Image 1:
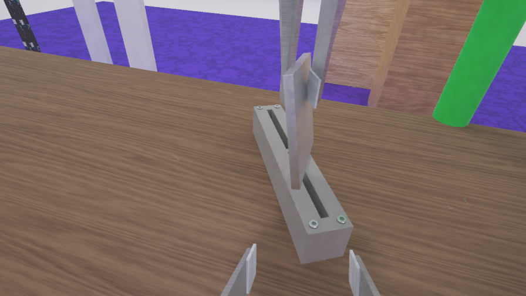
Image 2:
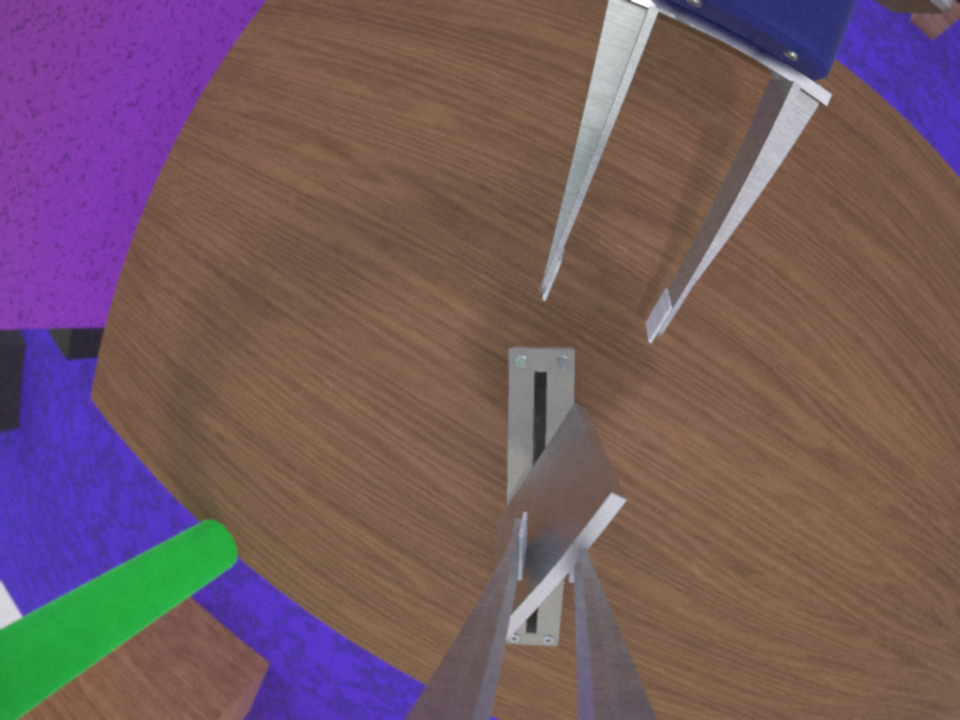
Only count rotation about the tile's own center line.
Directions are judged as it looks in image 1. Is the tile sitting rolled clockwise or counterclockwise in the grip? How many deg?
30° clockwise

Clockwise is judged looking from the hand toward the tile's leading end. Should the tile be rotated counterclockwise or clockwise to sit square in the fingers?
Counterclockwise

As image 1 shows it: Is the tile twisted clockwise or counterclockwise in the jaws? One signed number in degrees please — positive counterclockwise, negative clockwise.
-30

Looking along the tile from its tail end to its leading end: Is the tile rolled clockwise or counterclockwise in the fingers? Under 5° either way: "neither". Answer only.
Clockwise
